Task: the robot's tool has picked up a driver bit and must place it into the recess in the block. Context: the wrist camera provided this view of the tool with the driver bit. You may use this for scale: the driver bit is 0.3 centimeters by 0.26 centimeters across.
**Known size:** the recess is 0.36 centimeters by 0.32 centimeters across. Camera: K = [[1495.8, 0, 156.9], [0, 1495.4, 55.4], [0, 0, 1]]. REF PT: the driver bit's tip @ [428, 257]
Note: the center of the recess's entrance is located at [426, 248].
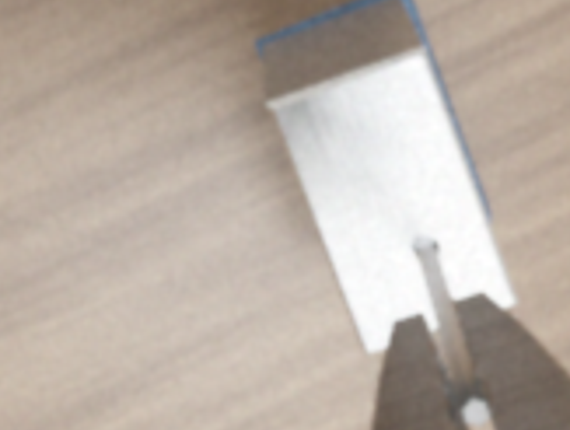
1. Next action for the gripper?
It's lined up and straight, so guide it straight in.
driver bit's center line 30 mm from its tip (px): [466, 378]
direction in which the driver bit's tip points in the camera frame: [0.05, -0.25, 0.97]
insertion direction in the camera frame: [0.05, -0.25, 0.97]
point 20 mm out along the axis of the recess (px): [449, 322]
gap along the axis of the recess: 2.4 mm
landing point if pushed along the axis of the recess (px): [425, 249]
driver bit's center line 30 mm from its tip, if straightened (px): [466, 378]
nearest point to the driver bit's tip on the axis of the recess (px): [428, 256]
